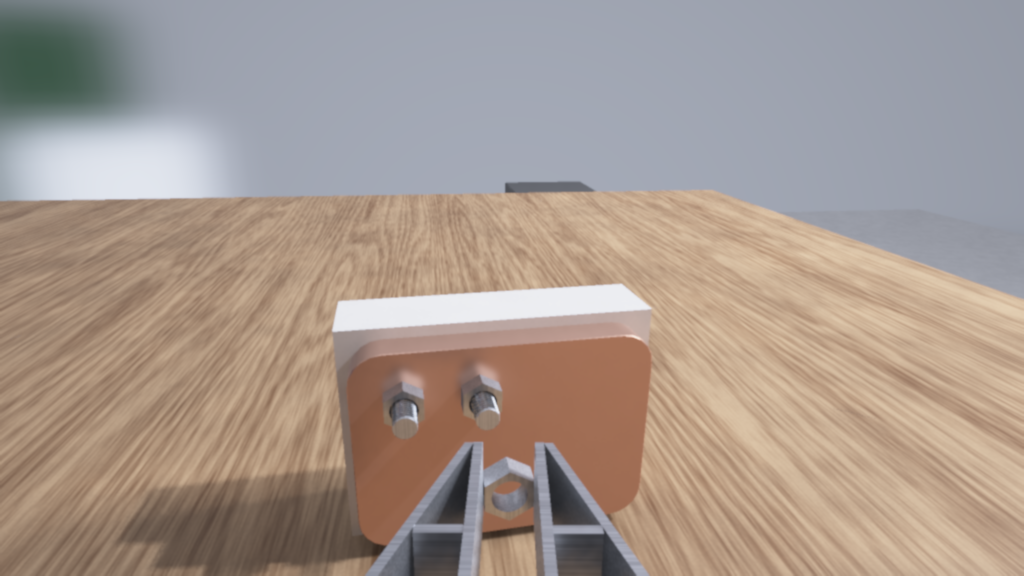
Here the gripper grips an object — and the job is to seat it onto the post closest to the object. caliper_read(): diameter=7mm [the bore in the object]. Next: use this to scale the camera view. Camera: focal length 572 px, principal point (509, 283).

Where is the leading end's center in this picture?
(505, 479)

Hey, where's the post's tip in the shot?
(488, 419)

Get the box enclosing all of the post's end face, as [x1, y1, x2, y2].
[476, 409, 500, 430]

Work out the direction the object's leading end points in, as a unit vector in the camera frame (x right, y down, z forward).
[-0.16, -0.32, 0.93]

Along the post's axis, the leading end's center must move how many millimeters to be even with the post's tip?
21.5 mm

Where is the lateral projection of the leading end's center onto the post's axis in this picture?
(506, 478)

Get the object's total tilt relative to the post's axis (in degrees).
3
